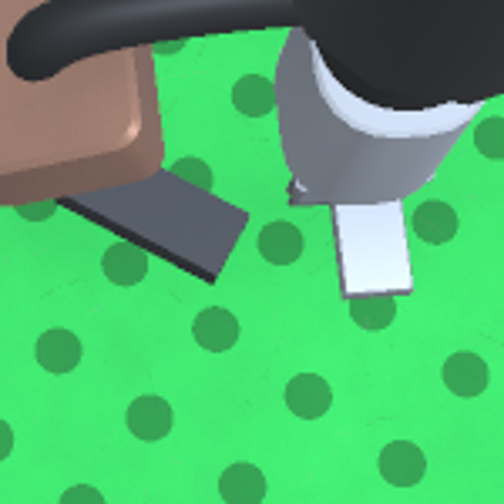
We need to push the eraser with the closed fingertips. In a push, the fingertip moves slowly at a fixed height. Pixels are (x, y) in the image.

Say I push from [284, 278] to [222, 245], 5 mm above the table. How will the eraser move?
It slides along with almost no turn.
